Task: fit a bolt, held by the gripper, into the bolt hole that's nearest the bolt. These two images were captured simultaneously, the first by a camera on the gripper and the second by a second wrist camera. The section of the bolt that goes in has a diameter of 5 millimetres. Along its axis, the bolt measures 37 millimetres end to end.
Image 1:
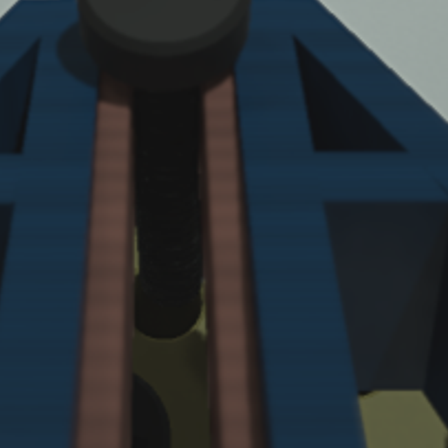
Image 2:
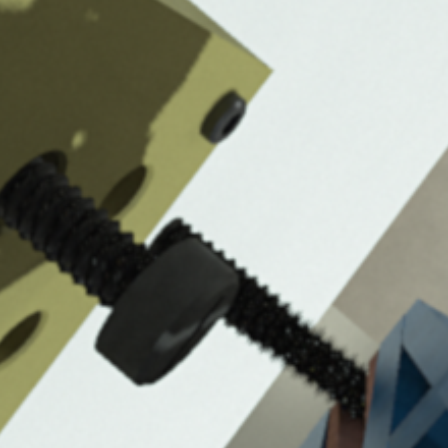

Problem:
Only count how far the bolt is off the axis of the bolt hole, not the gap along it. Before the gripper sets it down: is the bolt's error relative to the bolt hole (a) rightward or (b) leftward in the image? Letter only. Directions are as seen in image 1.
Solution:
a

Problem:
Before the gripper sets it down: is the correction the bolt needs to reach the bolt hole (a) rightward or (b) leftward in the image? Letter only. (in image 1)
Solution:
b

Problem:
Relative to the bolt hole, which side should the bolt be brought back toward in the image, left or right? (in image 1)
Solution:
Left

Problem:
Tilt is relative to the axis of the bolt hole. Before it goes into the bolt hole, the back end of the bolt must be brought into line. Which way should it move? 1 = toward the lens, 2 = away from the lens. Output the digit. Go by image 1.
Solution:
1

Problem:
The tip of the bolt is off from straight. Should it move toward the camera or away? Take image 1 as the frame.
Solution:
away
